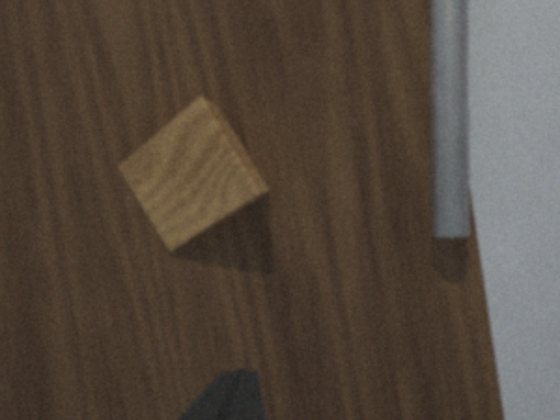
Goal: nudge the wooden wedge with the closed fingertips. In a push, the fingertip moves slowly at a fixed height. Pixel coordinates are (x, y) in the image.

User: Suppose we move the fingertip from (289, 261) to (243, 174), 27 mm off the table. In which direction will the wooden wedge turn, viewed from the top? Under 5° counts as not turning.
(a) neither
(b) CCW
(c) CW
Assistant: b
